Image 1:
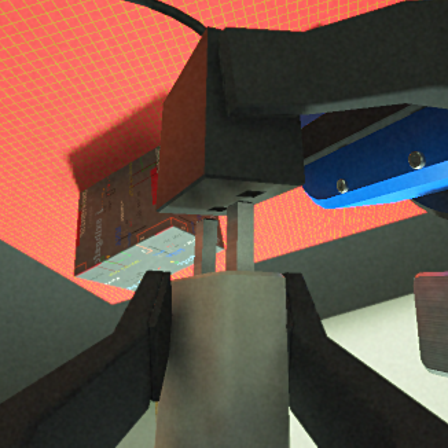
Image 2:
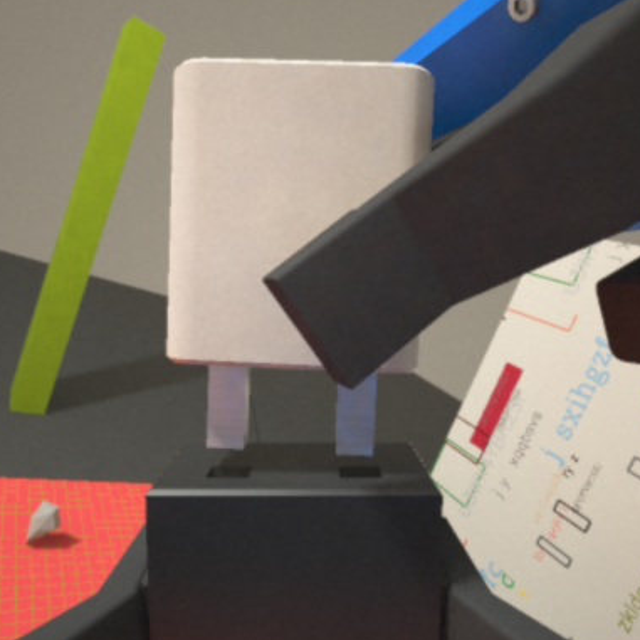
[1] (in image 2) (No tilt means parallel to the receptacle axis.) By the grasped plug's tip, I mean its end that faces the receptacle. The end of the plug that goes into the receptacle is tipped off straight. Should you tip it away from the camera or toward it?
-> away
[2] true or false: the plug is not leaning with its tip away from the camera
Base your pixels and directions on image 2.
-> true
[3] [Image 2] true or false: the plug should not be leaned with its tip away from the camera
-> false
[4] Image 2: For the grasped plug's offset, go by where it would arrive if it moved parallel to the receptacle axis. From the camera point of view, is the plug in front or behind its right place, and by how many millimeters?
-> Behind, 3 mm
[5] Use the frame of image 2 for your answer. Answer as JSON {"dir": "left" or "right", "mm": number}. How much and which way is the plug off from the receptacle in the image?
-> {"dir": "left", "mm": 1}
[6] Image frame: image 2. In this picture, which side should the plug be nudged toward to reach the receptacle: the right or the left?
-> It should be nudged toward the right.
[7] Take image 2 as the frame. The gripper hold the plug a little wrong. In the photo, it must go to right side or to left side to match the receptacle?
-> Right side
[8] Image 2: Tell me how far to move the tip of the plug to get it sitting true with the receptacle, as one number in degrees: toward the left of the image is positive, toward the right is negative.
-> -2.5°
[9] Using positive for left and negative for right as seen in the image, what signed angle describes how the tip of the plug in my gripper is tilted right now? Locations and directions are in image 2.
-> 2.5°
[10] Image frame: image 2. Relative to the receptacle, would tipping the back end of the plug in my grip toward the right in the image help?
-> No
